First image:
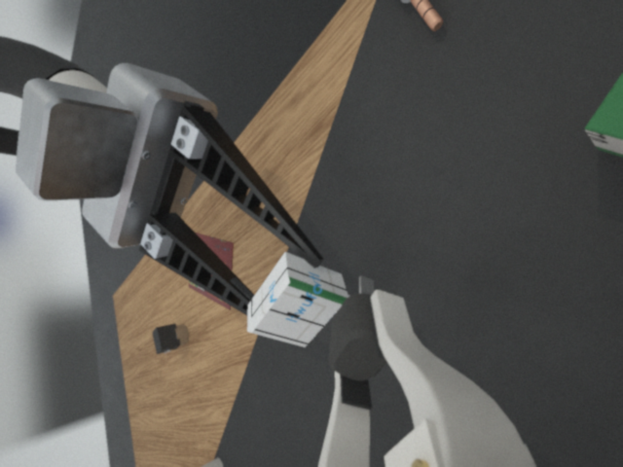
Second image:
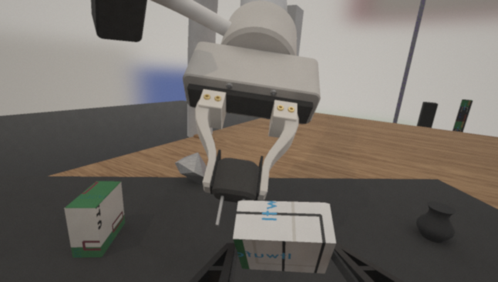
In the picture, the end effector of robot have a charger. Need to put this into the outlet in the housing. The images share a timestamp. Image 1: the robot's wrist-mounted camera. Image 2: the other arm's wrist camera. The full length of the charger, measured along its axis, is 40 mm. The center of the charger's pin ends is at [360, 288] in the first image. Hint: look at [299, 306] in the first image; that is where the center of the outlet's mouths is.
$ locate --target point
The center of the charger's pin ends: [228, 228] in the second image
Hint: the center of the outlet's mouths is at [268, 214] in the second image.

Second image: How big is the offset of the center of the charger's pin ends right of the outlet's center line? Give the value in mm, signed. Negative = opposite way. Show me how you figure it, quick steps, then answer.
Tip at [228, 228], outlet at [268, 214]
Gap along the axis ≈ 1.4 mm
Pushed straight in, it lands at [227, 230]
Its miss has a component of 38.6 px left
Scale that way ≈ 1.9 px/mm
Offset = 38.6 / 1.9 = 20.3 mm
Final answer: -20.3
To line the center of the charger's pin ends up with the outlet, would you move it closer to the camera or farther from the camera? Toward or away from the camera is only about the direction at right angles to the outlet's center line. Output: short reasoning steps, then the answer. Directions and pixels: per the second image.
The second image: tip at [228, 228], outlet at [268, 214]
The first image: tip at [360, 288], outlet at [299, 306]
Let g be the gap along the axis, d the offset away from the second image's camera, and s the offset to the right in the second image
s ≈ -20.3 mm
In the second image it looks -8.4 mm out along the axis: 0.87 g - 0.49 d - 0.05 s = -8.4
In the first image it looks 28.7 mm across the axis (right is positive): 0.88 d - 0.48 s = 28.7
Solving: g = 1.3 mm, d = 21.5 mm
Final answer: closer
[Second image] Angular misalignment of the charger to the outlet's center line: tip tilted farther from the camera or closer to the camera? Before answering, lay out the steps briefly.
Tip at [228, 228]
30 mm back along its center line: [236, 178]
If it were straight, that would be at [235, 184]
The difference has a component of 7.5 px closer to the camera
At about 0.94 px/mm, that's 7.5 / 0.94 = 8.0 mm
Its tail end leans asin(8.0 / 30) = 15° that way, so its tip points farther from the camera
Final answer: farther
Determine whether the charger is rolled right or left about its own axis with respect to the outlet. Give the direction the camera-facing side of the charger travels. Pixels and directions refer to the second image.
right
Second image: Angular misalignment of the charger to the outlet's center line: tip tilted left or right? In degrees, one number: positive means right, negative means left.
-2
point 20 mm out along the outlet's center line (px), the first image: [305, 342]
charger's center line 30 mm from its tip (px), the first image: [360, 338]
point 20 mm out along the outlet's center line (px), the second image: [269, 182]
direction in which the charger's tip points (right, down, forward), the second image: [-0.12, 0.86, -0.49]
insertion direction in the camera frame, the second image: [-0.08, 0.70, -0.71]
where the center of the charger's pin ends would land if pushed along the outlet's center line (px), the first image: [359, 286]
